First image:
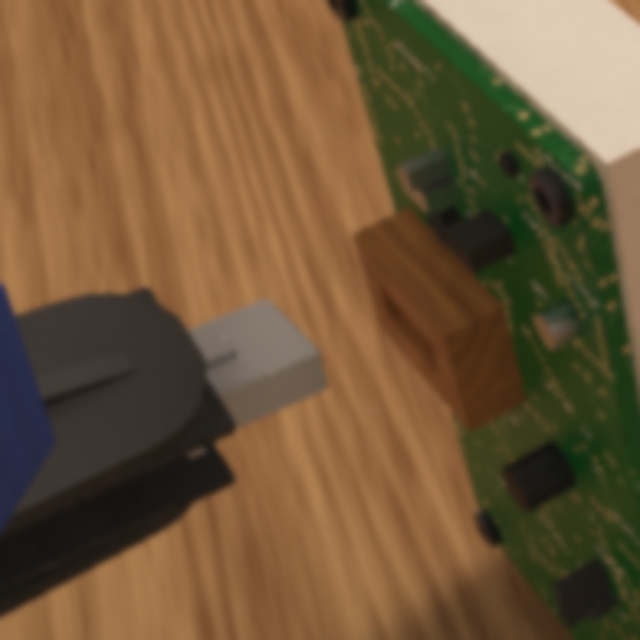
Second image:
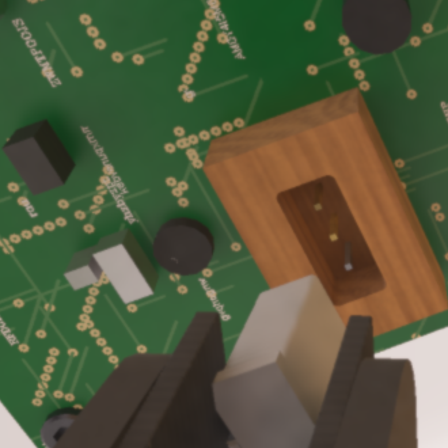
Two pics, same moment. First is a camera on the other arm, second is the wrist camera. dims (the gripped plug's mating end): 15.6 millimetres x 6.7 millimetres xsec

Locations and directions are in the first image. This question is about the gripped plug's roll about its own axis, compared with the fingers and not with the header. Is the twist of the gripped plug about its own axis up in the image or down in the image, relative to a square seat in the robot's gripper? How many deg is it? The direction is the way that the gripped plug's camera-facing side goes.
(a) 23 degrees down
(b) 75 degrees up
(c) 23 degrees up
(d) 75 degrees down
c
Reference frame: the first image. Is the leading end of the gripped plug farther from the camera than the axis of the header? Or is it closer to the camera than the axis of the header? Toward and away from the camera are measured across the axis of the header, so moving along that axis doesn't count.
Farther
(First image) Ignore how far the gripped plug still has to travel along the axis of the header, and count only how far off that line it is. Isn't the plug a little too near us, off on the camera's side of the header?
No
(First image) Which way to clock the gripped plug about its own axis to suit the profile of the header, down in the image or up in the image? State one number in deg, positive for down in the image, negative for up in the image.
+2
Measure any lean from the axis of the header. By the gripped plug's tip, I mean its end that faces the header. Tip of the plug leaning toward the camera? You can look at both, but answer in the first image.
No
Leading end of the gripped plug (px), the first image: (297, 342)
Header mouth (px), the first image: (410, 332)
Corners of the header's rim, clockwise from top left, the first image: (378, 283), (432, 344), (442, 381), (389, 320)
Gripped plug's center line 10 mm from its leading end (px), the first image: (227, 372)
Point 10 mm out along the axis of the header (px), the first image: (344, 365)
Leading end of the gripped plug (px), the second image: (321, 342)
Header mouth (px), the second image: (333, 242)
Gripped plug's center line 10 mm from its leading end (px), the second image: (304, 391)
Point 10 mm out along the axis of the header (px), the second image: (331, 281)
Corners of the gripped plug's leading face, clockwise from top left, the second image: (257, 293), (315, 272), (381, 389), (326, 408)
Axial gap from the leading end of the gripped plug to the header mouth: 13.8 mm
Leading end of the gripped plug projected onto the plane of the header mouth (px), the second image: (324, 284)
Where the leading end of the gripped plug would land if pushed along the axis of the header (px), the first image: (390, 297)
